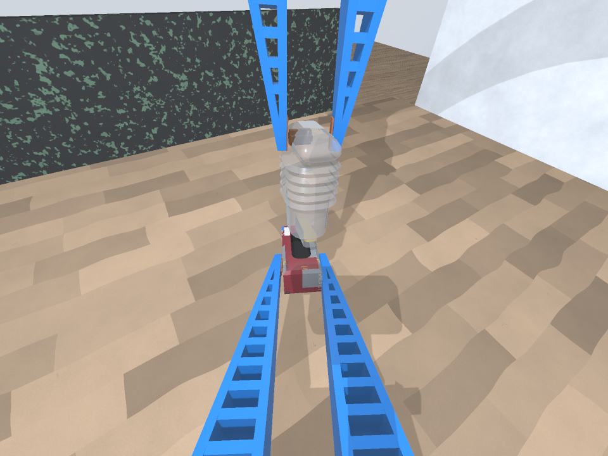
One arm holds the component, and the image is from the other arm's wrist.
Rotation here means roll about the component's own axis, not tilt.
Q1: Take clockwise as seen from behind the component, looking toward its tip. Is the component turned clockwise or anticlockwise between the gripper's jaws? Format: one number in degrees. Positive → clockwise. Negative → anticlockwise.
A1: -12
